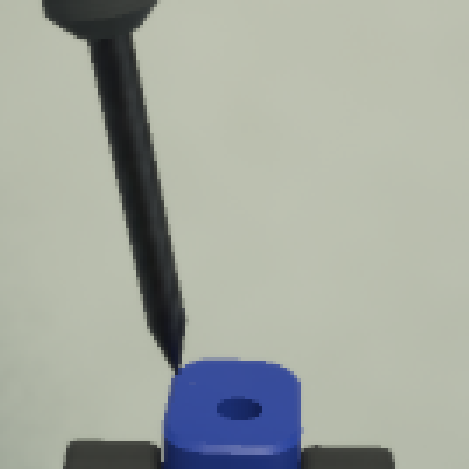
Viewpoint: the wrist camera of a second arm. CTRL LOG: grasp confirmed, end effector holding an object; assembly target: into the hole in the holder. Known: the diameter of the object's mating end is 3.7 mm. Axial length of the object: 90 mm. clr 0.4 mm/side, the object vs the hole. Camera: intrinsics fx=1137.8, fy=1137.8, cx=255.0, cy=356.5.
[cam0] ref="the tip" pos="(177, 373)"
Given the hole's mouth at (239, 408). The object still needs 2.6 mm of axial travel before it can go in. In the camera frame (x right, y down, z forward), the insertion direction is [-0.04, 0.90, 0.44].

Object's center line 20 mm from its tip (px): (138, 177)
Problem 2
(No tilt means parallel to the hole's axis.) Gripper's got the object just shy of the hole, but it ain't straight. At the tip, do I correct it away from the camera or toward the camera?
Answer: Toward
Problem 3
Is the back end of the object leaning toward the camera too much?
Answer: Yes
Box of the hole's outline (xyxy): [216, 397, 262, 420]
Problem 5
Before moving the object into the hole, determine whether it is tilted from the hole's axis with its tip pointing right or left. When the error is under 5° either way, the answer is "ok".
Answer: Right
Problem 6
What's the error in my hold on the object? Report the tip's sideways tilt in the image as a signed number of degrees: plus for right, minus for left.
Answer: 10.2°
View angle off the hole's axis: 61.2°
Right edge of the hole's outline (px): (263, 409)
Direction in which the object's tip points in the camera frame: [0.13, 0.85, 0.51]
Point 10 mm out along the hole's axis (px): (243, 312)
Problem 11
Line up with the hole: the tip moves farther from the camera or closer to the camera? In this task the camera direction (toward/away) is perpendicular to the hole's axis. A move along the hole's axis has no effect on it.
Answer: Closer
